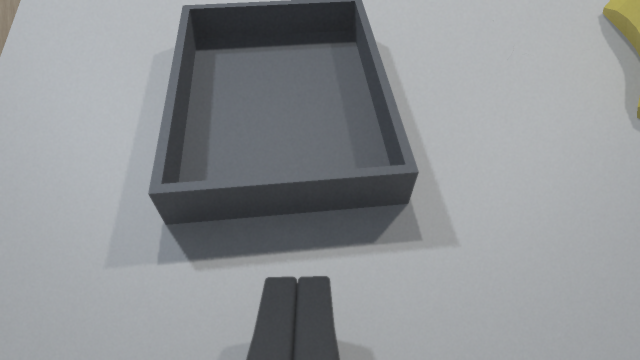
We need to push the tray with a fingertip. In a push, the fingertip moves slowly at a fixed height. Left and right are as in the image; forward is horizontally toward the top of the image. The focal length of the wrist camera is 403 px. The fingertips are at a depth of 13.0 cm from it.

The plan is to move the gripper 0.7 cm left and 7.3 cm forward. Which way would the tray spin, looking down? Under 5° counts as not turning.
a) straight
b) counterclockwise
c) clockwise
a

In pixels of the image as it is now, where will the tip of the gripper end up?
(286, 140)

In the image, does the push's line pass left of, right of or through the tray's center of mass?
Through it

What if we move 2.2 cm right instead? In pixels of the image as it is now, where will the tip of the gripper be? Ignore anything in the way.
(366, 307)

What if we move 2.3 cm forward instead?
(300, 243)
